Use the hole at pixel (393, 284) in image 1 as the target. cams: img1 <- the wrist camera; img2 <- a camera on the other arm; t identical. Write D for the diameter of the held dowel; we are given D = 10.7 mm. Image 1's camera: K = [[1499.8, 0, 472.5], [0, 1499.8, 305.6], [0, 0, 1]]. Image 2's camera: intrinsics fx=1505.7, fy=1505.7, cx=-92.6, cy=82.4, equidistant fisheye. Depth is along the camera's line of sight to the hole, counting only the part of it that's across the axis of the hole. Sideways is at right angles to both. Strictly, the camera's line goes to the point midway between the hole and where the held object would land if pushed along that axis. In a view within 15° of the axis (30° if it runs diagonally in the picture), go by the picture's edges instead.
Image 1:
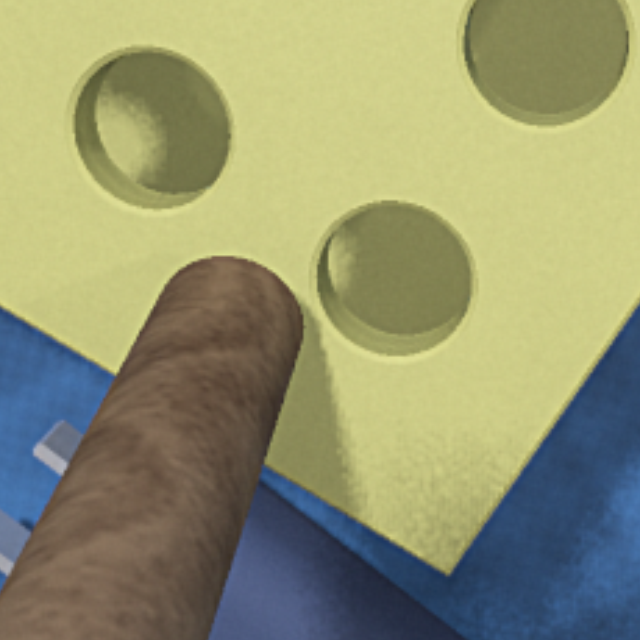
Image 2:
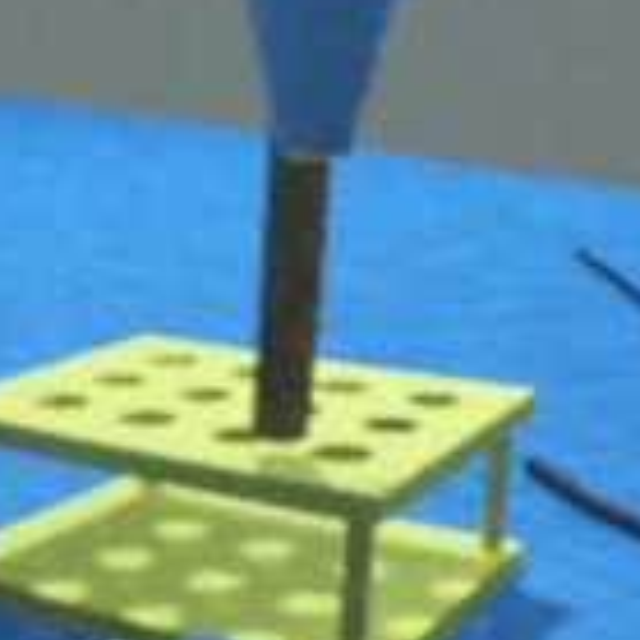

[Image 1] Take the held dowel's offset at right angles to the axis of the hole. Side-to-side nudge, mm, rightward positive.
8.6 mm
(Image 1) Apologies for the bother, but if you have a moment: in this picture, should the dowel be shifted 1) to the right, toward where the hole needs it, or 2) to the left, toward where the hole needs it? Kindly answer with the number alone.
1
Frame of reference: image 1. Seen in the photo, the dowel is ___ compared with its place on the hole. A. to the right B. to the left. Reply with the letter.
B
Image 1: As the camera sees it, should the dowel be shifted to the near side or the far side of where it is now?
the near side
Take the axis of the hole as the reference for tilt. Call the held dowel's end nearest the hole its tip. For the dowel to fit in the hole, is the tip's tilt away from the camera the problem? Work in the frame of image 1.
No
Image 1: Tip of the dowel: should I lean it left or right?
Right.
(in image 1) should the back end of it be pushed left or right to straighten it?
left
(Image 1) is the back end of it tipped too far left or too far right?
right
